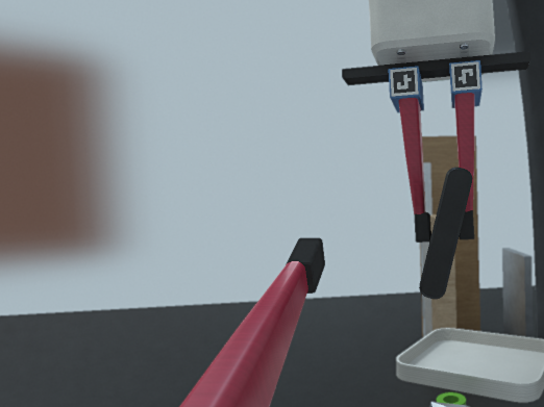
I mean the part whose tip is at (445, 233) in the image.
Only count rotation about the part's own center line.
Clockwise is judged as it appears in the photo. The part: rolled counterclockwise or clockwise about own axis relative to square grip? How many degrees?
17 degrees clockwise
